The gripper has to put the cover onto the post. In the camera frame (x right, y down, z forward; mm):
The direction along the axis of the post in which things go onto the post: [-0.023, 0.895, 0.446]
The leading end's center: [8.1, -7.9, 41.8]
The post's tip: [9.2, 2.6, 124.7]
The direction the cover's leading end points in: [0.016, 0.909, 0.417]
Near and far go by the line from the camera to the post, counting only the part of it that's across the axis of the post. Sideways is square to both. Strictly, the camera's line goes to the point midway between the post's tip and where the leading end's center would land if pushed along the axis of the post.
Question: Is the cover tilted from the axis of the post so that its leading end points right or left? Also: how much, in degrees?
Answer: Right, 2°
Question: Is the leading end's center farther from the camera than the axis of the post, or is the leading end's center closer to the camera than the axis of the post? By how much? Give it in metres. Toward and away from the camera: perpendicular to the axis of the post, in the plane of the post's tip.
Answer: Closer, 0.0692 m
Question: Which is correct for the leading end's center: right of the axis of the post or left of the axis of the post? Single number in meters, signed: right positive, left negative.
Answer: 0.0065
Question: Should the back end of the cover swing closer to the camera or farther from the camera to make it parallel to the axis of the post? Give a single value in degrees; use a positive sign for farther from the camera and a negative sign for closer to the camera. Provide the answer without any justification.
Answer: -2
